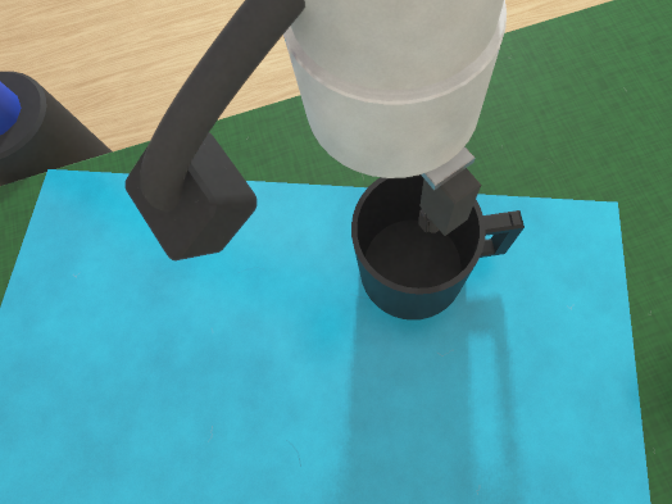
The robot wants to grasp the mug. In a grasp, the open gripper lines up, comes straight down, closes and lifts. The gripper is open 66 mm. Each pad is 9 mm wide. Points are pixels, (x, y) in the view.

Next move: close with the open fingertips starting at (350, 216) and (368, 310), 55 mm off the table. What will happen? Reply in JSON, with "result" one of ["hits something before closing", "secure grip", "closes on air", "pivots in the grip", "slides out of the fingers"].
{"result": "slides out of the fingers"}
